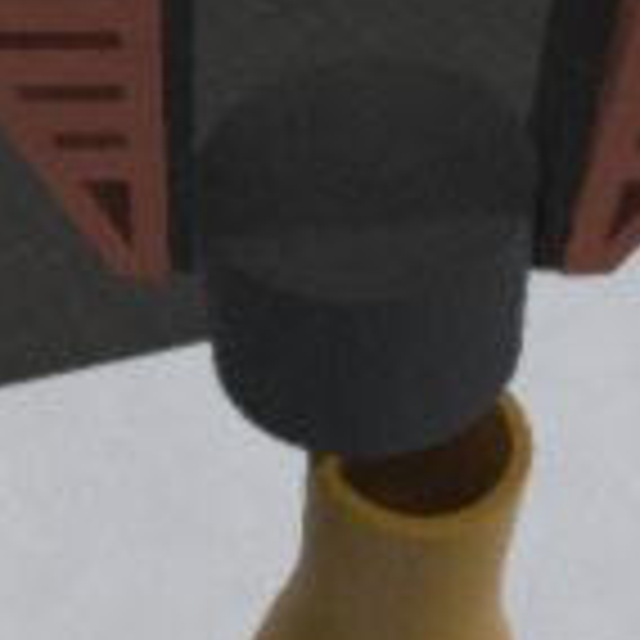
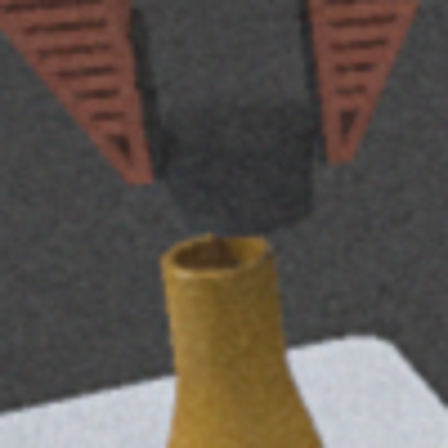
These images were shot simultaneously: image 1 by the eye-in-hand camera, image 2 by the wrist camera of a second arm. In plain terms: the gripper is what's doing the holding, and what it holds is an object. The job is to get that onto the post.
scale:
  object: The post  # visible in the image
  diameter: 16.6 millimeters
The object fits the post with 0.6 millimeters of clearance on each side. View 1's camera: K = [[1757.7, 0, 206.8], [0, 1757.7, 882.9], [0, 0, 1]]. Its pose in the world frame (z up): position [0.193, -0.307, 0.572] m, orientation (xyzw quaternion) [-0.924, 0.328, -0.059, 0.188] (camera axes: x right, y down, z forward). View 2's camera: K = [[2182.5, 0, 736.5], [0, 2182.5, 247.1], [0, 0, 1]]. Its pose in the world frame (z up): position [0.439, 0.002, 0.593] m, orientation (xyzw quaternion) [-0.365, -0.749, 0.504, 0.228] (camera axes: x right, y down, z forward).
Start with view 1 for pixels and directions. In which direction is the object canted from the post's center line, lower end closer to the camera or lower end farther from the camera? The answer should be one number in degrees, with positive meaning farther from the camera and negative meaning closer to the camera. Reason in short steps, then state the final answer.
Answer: Lower end at (365, 341)
10 mm back along its center line: (364, 228)
If it were straight, that would be at (376, 237)
The difference has a component of 8.3 px farther from the camera
At about 12.06 px/mm, that's 8.3 / 12.06 = 0.7 mm
Its rear end leans asin(0.7 / 10) = 4° that way, so its lower end points closer to the camera
So: -4
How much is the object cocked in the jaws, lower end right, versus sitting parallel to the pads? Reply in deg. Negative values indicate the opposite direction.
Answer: 5
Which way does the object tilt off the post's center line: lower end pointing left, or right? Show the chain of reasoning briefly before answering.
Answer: Lower end at (365, 341)
10 mm back along its center line: (364, 228)
If it were straight, that would be at (376, 237)
The difference has a component of 13.4 px left
At about 15.47 px/mm, that's 13.4 / 15.47 = 0.9 mm
Its rear end leans asin(0.9 / 10) = 5° that way, so its lower end points right
So: right
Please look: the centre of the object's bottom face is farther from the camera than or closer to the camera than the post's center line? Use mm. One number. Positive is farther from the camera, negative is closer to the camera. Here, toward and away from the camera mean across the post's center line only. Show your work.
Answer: View 1: lower end at (365, 341), post at (420, 440)
View 2: lower end at (242, 206), post at (217, 254)
Let g be the gap along the axis, d the offset away from view 1's camera, and s the offset to the right in view 1
s ≈ -4.8 mm
In view 1 it looks 6.1 mm out along the axis: 0.61 g + 0.8 d + 0.02 s = 6.1
In view 2 it looks 6.6 mm out along the axis: 0.93 g - 0.37 d + 0.07 s = 6.6
Solving: g = 8.1 mm, d = 1.6 mm
So: 1.6
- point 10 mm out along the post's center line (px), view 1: (435, 349)
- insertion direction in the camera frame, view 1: [0.01, 0.39, 0.92]
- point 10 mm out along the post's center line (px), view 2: (209, 192)
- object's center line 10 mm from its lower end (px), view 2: (239, 145)
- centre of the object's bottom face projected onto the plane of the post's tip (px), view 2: (248, 256)
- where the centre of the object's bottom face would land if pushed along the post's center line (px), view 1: (358, 414)
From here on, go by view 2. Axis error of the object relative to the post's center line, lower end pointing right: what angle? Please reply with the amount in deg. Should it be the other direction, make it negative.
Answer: -4
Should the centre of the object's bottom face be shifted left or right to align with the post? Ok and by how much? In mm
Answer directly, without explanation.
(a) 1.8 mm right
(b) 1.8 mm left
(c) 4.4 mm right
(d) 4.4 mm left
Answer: d
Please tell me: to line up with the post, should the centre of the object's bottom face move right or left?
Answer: left
